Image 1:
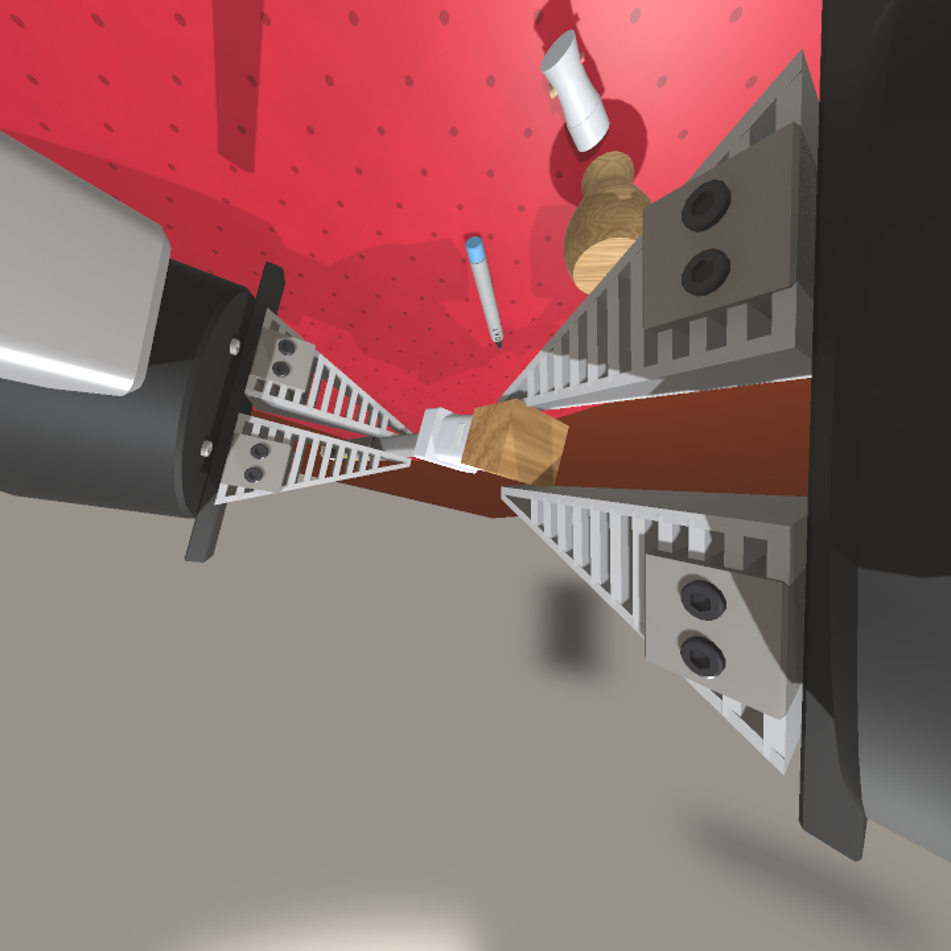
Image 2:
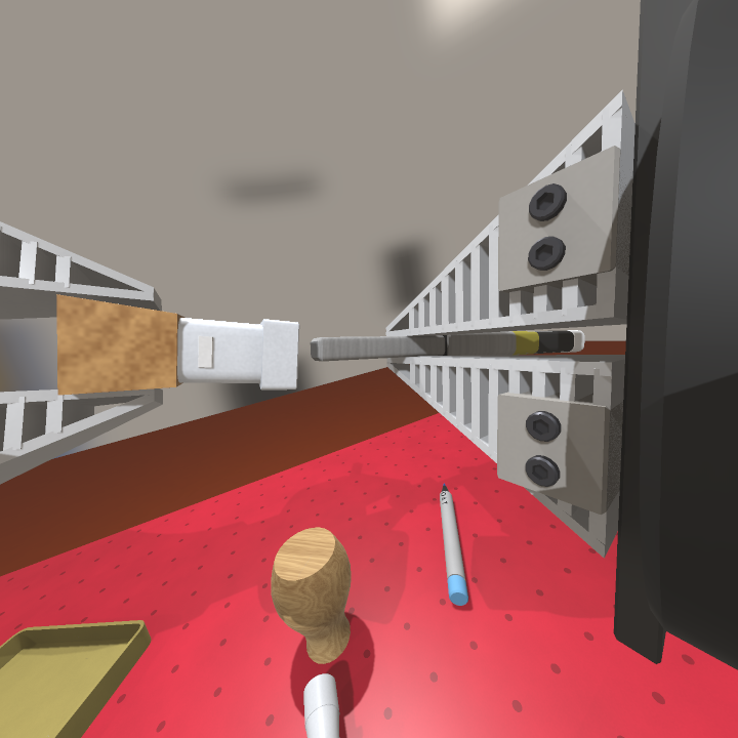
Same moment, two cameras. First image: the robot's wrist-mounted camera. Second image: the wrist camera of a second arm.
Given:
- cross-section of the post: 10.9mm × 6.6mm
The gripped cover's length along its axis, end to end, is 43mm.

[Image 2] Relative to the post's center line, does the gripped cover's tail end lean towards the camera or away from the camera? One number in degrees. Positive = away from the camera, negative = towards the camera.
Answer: 0

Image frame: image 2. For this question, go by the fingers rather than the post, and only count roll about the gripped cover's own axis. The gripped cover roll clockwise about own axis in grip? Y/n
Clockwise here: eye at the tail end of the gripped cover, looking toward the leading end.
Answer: yes

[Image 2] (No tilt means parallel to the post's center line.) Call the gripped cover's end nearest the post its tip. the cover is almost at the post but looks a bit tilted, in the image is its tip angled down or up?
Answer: its tip is angled down.

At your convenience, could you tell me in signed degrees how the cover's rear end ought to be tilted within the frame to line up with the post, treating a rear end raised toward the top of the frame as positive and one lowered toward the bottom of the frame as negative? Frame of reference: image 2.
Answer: -5°

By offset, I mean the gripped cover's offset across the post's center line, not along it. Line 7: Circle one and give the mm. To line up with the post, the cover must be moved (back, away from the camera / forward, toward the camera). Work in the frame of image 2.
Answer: Forward, toward the camera, 1.6 mm

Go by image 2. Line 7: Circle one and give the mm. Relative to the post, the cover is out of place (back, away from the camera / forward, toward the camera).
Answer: Back, away from the camera, 1.6 mm

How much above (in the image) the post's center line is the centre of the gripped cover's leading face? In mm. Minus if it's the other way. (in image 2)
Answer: -1.4

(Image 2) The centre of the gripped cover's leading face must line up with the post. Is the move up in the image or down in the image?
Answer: up

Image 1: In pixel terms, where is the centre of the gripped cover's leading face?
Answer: [445, 441]

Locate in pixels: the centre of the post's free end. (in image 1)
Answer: [431, 444]

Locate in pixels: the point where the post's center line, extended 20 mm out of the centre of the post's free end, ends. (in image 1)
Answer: [464, 441]

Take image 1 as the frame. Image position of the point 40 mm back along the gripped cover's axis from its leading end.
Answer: [527, 447]

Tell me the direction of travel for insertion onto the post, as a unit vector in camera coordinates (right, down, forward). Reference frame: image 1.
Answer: [-0.61, -0.03, 0.79]

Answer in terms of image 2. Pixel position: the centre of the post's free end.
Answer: [314, 349]

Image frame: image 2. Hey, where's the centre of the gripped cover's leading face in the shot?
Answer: [291, 355]

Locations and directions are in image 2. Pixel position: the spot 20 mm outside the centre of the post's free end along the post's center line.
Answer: [236, 352]

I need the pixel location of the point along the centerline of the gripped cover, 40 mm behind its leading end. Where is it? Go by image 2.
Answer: [104, 346]

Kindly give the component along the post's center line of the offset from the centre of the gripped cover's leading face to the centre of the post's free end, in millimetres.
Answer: 6.1 mm

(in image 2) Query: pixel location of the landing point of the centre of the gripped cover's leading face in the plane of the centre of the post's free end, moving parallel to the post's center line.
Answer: [313, 354]

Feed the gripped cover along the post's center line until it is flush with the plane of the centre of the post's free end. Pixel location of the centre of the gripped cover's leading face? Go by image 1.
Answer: [436, 441]

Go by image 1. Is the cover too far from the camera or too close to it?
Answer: Too far from the camera, by 1.9 mm.

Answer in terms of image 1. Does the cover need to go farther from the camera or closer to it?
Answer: Closer to the camera, by 1.9 mm.
